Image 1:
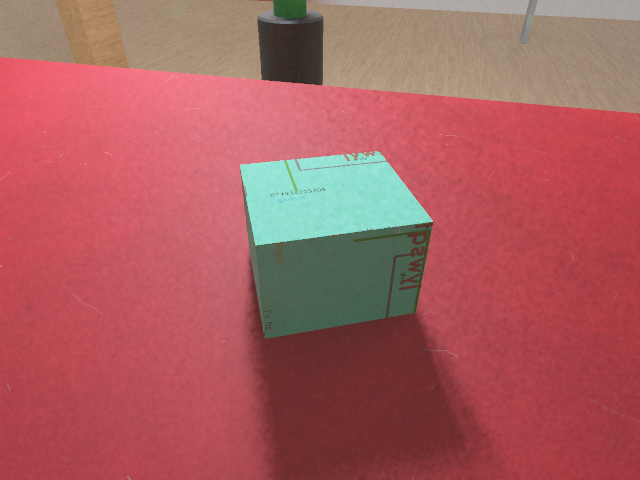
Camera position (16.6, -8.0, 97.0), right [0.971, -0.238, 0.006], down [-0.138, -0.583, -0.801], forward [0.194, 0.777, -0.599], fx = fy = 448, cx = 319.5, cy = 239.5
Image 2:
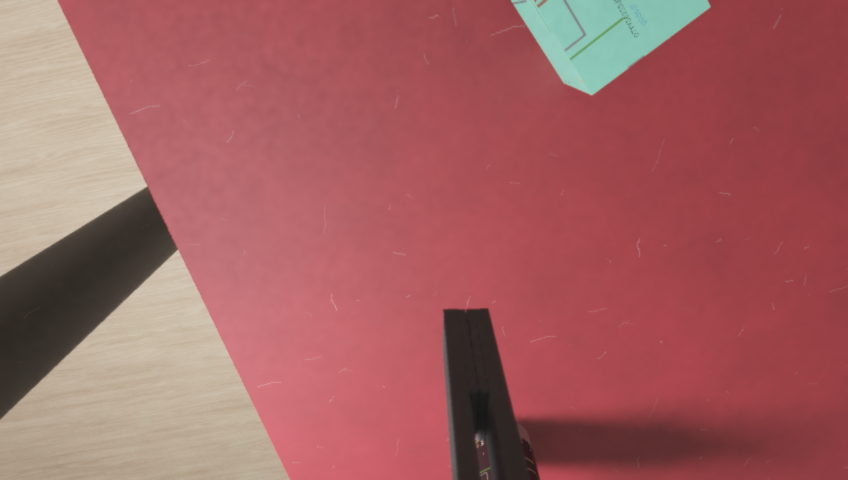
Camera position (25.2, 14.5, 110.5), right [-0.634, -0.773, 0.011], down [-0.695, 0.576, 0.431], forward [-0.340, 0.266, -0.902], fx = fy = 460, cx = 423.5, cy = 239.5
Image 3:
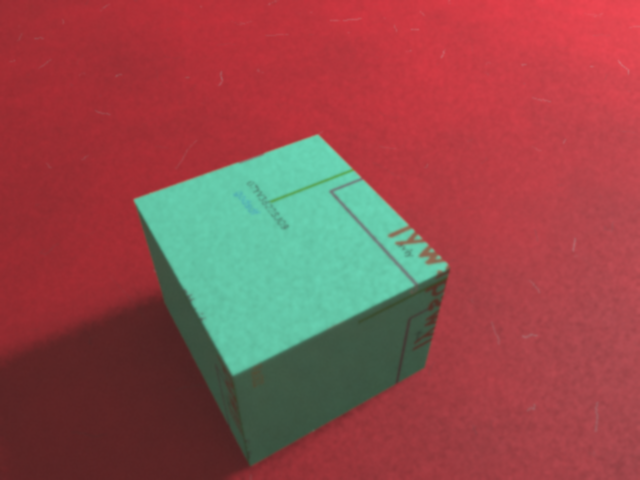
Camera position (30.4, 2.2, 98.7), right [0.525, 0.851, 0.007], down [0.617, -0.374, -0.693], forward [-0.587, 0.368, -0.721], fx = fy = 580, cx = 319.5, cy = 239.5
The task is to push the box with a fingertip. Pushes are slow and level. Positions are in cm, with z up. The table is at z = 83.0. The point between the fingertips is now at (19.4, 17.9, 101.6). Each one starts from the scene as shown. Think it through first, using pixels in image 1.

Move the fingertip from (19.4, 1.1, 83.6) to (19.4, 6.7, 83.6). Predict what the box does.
Center of mass: (326, 237)
Path: (331, 383) to (300, 279)
Looking along the push, its line passes 1.3 cm left of the center of mass.
Pushing on the left turns it clockwise.
Answer: It slides, and turns clockwise by about 25° (seen from above).

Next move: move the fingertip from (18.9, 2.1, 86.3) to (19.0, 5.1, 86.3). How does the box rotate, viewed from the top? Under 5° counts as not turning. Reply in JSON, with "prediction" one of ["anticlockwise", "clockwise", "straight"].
Center of mass: (326, 237)
Path: (313, 313) to (296, 255)
Looking along the push, its line passes 1.7 cm left of the center of mass.
Pushing on the left turns it clockwise.
Answer: {"prediction": "clockwise"}

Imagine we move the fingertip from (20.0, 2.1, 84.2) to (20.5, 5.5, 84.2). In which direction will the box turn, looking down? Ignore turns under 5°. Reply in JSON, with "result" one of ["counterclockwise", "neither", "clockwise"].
Center of mass: (326, 237)
Path: (343, 346) to (330, 282)
The line of the push goes through the center of mass.
That leaves almost no lever to turn it.
Answer: {"result": "neither"}
